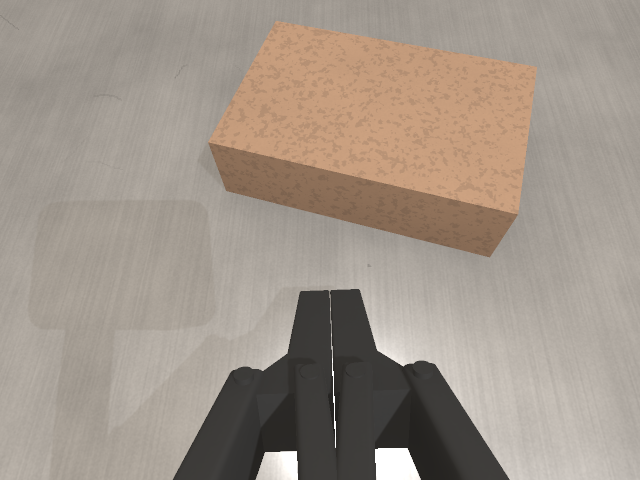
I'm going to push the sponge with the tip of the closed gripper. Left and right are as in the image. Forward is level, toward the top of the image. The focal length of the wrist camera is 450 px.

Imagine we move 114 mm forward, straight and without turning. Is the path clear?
No.

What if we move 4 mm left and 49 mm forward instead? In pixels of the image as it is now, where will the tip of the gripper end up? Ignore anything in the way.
[317, 187]
